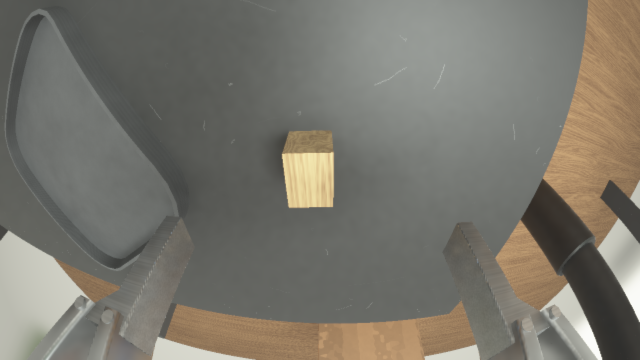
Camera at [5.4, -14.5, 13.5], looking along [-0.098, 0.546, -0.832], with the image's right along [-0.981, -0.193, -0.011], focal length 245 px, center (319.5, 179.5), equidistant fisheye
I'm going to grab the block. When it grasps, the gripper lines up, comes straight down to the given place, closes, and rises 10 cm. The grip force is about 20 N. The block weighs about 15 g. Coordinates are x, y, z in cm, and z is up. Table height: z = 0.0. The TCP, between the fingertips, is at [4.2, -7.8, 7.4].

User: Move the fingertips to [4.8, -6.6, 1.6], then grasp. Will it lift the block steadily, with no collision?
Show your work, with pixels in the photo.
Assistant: Open fingertips: [221, 178] and [394, 181]
Their height above the table: 1.6 cm
Way in: clear.
The fingers overlap it by 1.3 cm from their tips.
Width at the pads: 2.4 cm
Once gripped, the pads press on it head-on.
Weight: about 15 g
Center of mass: [310, 168], 0.7 cm horizontally from the middle of where it's gripped
The pads can hold that.
Answer: Yes.

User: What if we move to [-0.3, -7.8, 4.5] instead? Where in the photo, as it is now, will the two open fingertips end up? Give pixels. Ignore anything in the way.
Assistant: [301, 206] and [489, 205]

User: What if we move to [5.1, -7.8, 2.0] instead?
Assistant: [213, 163] and [399, 166]

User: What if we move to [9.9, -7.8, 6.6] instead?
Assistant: [104, 195] and [312, 206]

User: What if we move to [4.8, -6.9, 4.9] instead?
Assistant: [200, 208] and [411, 214]
